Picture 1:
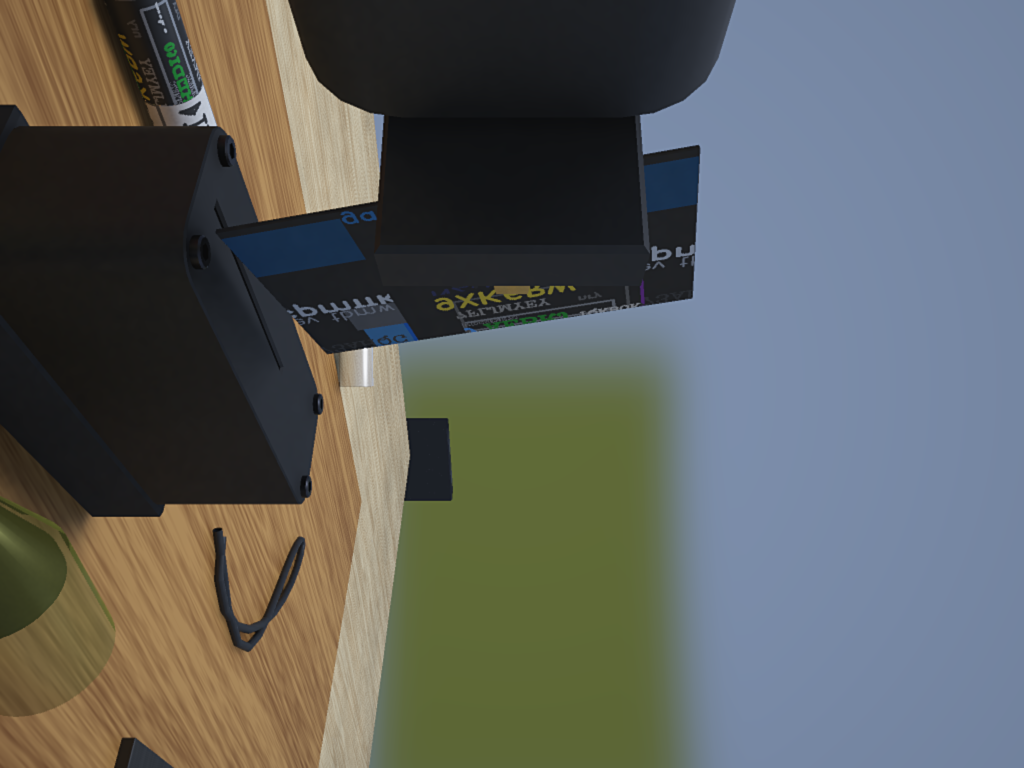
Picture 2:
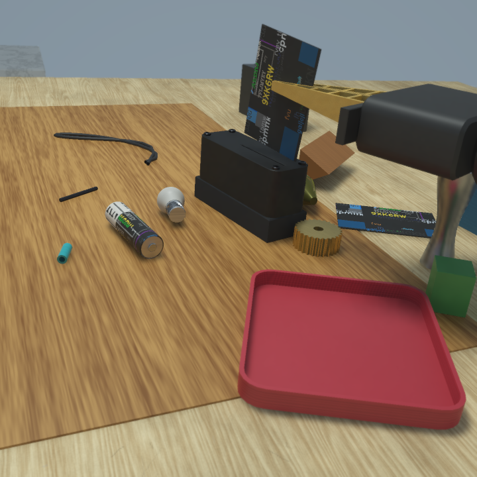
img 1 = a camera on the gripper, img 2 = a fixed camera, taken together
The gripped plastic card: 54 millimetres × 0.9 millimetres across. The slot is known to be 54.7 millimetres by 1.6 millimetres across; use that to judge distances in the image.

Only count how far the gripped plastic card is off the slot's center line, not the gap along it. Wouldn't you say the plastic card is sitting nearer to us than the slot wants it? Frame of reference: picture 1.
Yes
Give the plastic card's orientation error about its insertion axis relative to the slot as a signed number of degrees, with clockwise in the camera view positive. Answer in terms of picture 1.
-11°
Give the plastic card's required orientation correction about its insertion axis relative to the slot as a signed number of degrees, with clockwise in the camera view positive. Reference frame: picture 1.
11°
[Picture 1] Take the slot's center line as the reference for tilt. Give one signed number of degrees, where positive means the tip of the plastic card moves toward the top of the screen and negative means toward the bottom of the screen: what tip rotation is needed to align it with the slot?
9
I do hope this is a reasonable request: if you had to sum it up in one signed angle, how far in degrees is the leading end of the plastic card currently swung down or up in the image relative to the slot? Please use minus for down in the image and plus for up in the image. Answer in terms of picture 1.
-9°
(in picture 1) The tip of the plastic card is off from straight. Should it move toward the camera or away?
toward
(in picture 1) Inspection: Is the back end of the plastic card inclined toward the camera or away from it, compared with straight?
The back end is inclined 6° toward the camera.
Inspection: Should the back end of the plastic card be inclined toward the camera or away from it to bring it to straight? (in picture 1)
The back end should be inclined 6° away from the camera.
